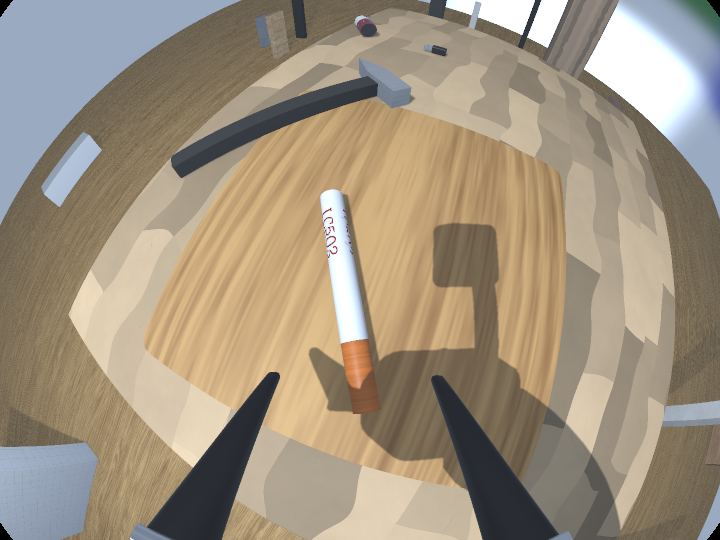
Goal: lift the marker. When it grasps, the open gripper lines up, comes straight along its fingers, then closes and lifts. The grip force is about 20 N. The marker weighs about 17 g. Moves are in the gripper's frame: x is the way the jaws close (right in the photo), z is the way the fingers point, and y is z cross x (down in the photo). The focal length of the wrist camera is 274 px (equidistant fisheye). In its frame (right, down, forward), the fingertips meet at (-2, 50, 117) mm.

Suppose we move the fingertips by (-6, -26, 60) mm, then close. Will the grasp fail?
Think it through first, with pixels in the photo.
Open fingertips: (292, 284) and (404, 286)
Their height above the table: 3 mm
Way in: clear.
The fingers overlap it by 17 mm from their tips.
Width at the pads: 16 mm
Once gripped, the pads press on it about 10° from head-on.
Weight: about 17 g
Center of mass: (346, 292)
The pads can hold that.
Answer: No
